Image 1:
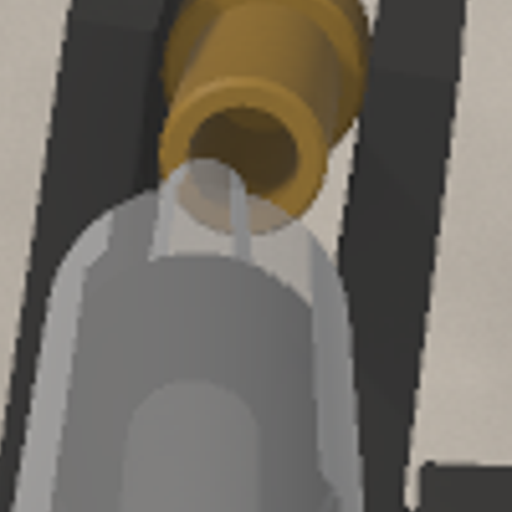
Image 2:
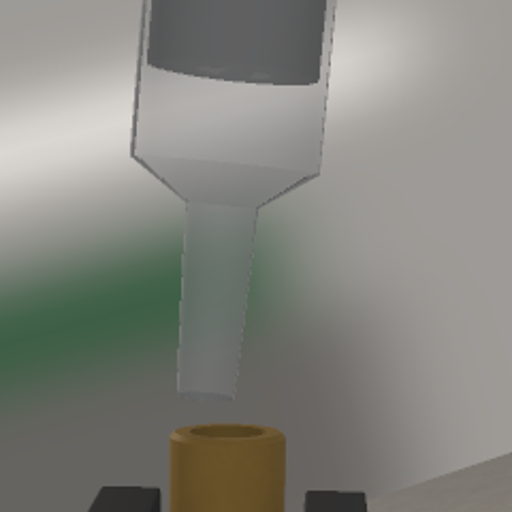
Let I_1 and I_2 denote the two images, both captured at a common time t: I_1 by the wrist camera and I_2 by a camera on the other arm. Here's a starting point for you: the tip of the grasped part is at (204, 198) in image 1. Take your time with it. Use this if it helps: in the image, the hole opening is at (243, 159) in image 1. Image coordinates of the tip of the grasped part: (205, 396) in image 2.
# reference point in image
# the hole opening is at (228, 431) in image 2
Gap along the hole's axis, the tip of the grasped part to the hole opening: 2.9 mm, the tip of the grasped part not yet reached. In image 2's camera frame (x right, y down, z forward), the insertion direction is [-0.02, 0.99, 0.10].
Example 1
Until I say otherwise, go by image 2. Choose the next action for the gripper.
Tilt the grasped part's back end 4° left, pivoting on its tip. Move the grasped part 1.8 mm right and 1.3 mm to the far side. Then push it straight in.
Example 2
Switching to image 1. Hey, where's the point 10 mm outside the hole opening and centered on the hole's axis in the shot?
(227, 220)
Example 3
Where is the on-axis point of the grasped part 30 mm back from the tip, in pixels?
(193, 434)
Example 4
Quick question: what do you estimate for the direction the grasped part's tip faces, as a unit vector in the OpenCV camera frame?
[-0.05, -0.33, 0.94]
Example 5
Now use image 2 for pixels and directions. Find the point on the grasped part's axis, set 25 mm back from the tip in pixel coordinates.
(233, 68)
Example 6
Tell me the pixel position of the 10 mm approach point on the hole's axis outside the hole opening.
(229, 304)
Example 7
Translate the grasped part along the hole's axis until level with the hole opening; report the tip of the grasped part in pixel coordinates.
(205, 434)
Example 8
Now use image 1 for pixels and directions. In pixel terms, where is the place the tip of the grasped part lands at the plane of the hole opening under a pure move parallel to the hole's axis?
(209, 180)
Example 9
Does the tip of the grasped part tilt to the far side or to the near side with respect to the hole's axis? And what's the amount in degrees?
0°
